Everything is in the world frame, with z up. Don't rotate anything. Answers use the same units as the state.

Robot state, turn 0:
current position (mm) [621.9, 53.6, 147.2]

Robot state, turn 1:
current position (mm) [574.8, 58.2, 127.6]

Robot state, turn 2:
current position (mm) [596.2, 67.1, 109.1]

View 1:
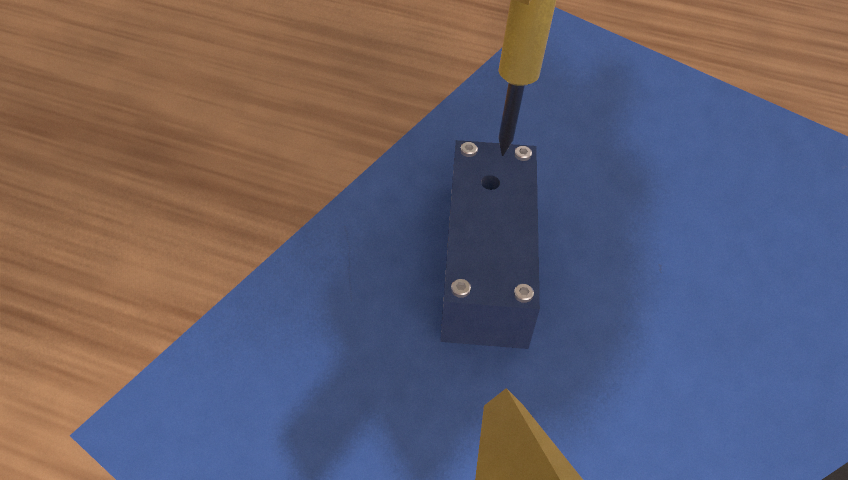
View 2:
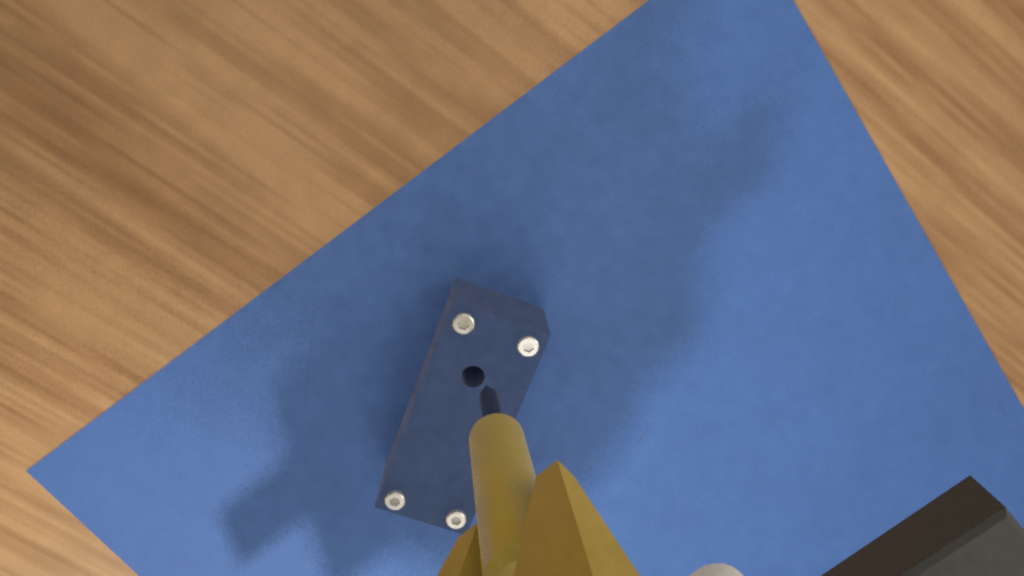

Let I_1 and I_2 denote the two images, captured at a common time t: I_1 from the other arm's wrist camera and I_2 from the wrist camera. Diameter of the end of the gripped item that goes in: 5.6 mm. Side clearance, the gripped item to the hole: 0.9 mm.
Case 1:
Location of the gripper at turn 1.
[574.8, 58.2, 127.6]
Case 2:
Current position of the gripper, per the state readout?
[596.2, 67.1, 109.1]
